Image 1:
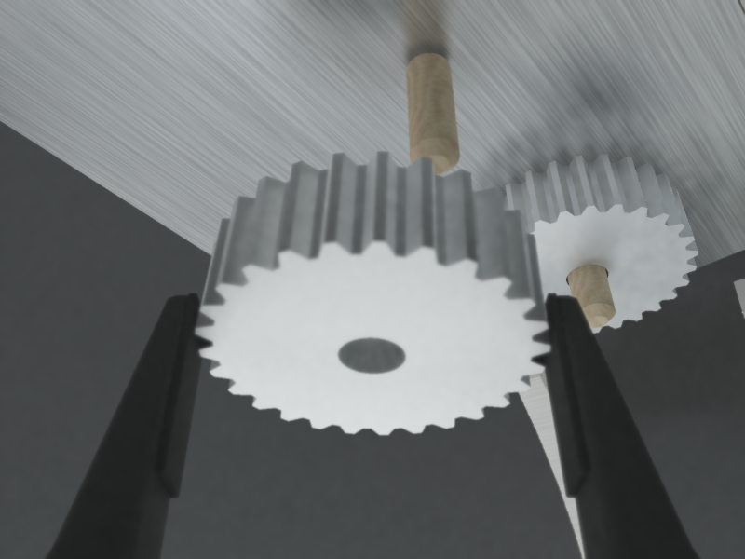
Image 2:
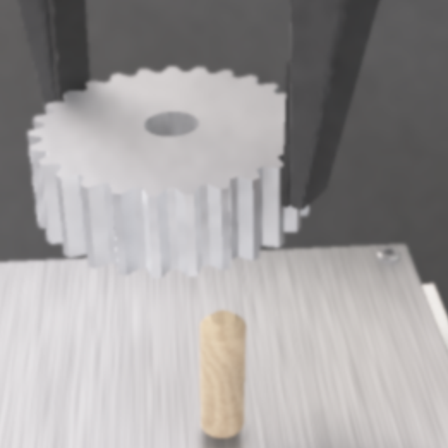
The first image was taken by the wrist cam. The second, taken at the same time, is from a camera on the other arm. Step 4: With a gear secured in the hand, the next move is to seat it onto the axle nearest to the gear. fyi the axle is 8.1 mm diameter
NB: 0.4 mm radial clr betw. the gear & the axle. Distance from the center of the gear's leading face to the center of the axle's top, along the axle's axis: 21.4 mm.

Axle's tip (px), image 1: (435, 164)
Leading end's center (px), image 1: (375, 271)
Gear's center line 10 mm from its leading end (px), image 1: (373, 329)
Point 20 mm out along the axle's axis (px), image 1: (442, 261)
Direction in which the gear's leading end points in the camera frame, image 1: [0.04, -0.79, 0.62]
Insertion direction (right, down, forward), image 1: [0.00, -0.79, 0.61]
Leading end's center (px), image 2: (175, 198)
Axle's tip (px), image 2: (223, 317)
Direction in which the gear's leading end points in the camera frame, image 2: [-0.01, 0.90, 0.43]
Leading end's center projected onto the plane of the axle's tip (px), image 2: (177, 299)
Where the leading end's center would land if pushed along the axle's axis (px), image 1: (375, 167)

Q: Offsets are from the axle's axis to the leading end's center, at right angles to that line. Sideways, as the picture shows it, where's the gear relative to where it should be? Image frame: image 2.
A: Too far left

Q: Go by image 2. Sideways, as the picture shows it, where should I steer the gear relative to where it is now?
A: Further right

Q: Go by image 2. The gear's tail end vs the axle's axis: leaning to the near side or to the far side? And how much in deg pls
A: Far side, 1 degree

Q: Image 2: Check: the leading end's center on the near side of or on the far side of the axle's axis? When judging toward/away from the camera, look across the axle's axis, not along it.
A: Far side

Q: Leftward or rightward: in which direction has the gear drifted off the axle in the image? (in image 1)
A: Leftward

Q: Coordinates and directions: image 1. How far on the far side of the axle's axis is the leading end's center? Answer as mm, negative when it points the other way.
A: 0.0
